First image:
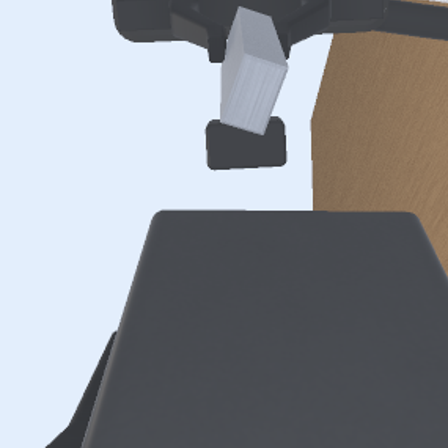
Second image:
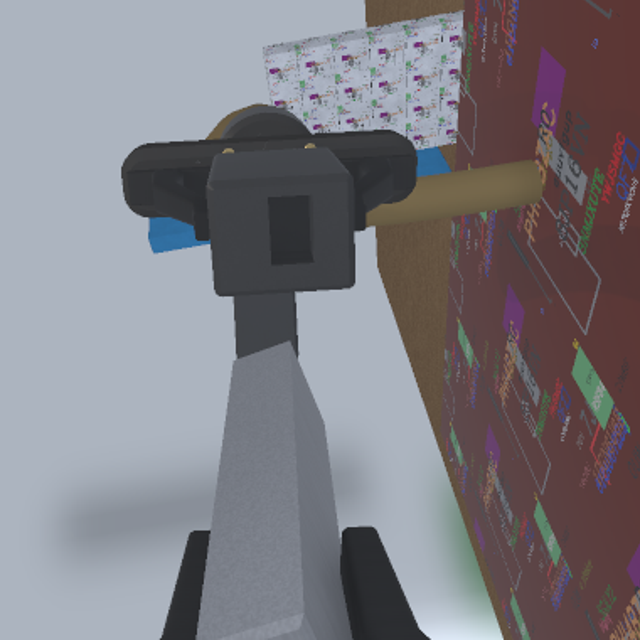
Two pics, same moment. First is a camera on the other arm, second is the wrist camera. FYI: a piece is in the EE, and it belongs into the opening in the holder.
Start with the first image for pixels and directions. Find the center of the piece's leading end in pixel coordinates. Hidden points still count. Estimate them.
[254, 96]
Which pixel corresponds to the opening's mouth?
[298, 308]
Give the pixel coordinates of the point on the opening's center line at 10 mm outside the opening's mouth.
[294, 273]
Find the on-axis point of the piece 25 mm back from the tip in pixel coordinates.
[250, 69]
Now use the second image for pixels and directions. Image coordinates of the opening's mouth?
[291, 230]
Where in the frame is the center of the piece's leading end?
[279, 390]
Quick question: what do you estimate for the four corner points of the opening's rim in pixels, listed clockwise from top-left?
[267, 197], [312, 194], [314, 262], [271, 265]
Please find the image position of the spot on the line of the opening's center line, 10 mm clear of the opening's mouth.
[294, 240]
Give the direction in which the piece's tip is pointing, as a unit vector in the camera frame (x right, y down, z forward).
[0.01, -0.27, 0.96]
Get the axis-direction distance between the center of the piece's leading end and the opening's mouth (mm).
64 mm
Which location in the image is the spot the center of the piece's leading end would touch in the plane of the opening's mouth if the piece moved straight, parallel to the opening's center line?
[268, 283]
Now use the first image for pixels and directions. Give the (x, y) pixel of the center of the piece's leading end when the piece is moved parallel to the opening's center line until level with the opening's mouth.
[253, 225]
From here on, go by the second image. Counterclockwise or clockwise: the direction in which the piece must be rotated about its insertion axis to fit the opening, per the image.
clockwise
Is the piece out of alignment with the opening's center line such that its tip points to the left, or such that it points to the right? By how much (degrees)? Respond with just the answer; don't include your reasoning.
right, 3°
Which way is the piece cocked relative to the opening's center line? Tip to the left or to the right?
right
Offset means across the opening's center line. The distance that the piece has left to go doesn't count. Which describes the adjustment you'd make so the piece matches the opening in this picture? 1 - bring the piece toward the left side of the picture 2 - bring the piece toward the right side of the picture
2
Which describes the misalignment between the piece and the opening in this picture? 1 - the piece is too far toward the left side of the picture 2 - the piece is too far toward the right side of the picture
1
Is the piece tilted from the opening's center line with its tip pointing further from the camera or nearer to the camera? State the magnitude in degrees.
further, 1°
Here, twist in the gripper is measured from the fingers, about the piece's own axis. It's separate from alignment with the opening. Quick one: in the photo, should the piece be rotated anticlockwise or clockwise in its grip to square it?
It should be rotated clockwise in its grip.
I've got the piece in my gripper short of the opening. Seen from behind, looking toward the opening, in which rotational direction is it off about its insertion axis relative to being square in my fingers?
Counter-clockwise
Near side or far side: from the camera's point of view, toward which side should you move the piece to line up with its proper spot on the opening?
Near side
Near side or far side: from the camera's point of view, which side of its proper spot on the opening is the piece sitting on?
Far side
